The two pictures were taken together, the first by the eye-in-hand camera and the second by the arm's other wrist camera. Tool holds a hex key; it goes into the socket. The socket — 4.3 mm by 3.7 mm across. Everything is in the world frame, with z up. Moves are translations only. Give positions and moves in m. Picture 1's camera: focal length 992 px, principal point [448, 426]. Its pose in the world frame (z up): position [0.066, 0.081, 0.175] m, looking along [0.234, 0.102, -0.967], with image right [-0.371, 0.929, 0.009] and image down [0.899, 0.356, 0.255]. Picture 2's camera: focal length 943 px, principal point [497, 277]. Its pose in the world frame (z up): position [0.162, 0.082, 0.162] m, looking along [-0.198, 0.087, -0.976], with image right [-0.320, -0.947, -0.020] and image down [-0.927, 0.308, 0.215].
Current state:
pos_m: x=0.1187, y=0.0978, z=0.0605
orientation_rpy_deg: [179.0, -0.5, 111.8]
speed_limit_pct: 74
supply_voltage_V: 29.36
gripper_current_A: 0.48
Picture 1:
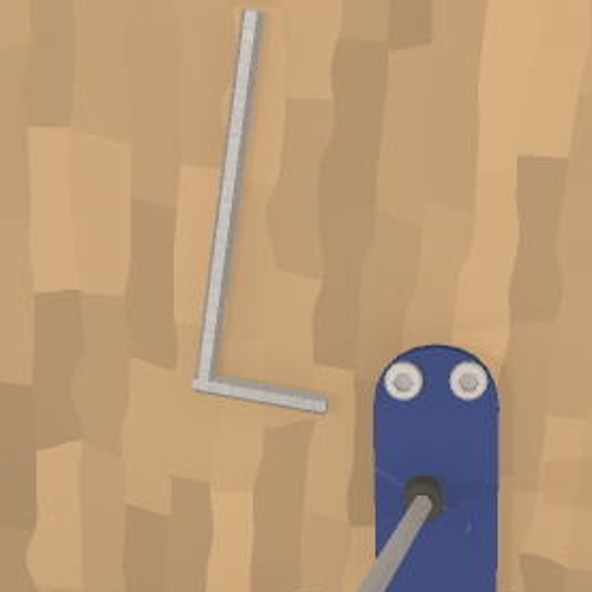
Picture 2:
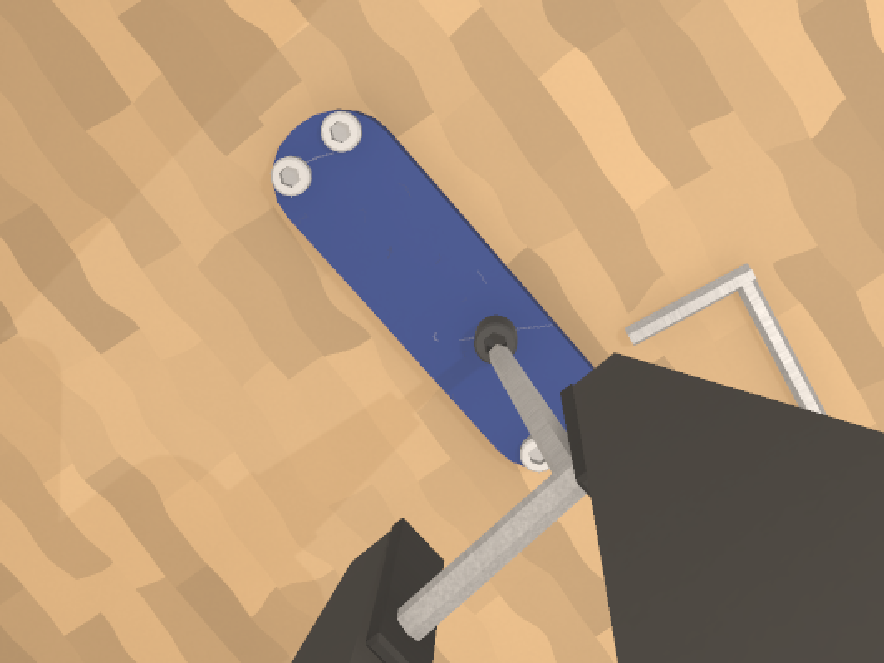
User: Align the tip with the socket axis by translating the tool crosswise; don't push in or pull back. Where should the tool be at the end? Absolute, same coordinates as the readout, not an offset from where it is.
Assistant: x=0.1197, y=0.0982, z=0.0605
